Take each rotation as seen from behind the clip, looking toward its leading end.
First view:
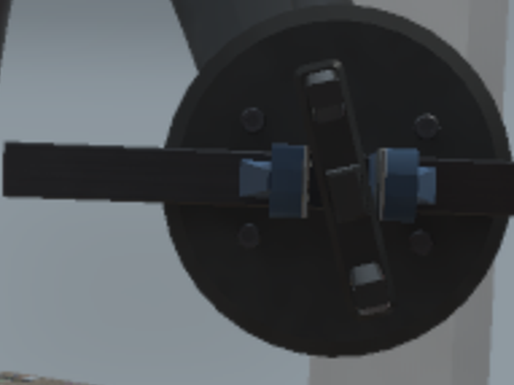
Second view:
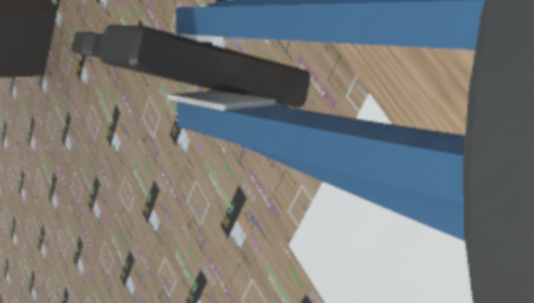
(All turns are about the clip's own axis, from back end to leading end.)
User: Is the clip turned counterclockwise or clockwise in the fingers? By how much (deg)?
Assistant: Clockwise, 15°
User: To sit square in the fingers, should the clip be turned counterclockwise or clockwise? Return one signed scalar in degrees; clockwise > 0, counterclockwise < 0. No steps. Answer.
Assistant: -15
